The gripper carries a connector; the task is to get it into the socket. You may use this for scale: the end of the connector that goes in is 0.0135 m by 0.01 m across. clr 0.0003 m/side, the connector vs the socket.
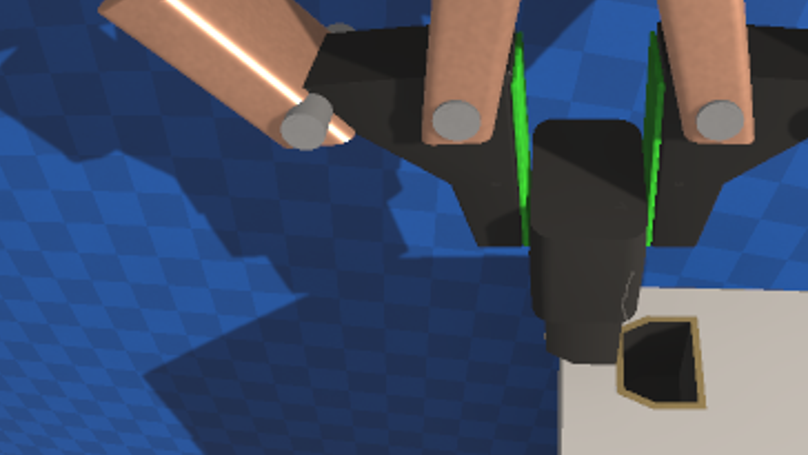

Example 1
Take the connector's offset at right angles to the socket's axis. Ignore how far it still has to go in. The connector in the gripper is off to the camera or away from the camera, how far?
Away from the camera, 3.1 mm.

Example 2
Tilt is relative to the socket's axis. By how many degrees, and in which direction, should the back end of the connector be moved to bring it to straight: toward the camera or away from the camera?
5°, away from the camera

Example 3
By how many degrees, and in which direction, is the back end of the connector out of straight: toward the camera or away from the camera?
5°, toward the camera

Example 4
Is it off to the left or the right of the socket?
left
